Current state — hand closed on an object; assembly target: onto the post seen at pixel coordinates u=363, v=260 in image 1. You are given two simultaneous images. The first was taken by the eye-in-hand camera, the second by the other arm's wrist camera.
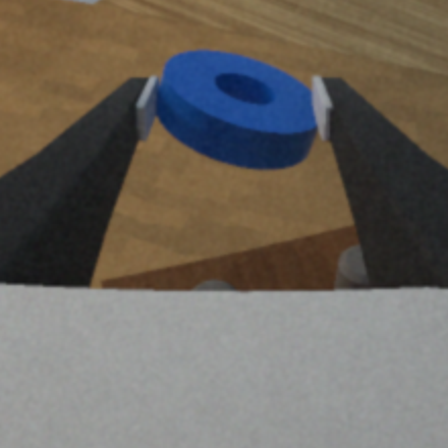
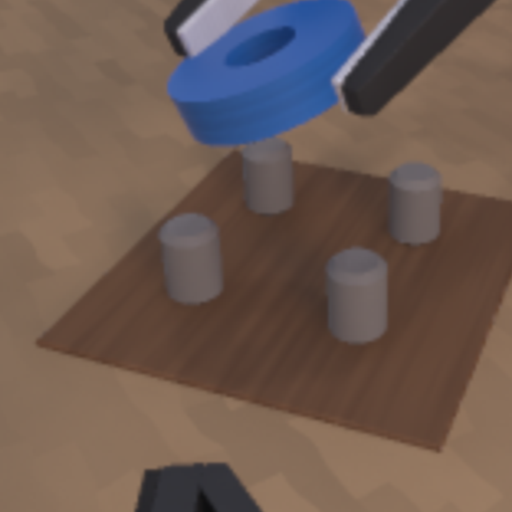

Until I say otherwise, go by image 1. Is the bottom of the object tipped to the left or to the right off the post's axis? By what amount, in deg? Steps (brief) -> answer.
Bottom at (233, 124)
10 mm back along its center line: (244, 88)
If it were straight, that would be at (232, 92)
The difference has a component of 10.7 px to the right
At about 4.16 px/mm, that's 10.7 / 4.16 = 2.6 mm
Its top leans asin(2.6 / 10) = 15° that way, so its bottom points to the left
Answer: 15° left

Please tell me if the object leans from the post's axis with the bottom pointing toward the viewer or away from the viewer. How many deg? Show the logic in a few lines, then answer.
If it were straight, the object would be seen about 49° from end-on
It's seen about 63° from end-on
Its top leans 63 - 49 = 14° away from the viewer, so its bottom points toward the viewer
Answer: 14° toward
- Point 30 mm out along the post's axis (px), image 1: (377, 190)
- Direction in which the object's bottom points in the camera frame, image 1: [-0.29, 0.86, 0.42]
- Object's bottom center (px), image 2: (281, 90)
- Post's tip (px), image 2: (188, 224)
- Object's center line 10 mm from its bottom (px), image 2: (260, 47)
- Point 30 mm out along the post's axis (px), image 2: (175, 118)
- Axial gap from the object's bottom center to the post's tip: 49.4 mm
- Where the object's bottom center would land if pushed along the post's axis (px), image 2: (291, 286)
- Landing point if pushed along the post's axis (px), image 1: (235, 250)

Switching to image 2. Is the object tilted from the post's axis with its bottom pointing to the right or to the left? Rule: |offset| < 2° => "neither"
Right

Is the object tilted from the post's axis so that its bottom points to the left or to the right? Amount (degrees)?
21° right
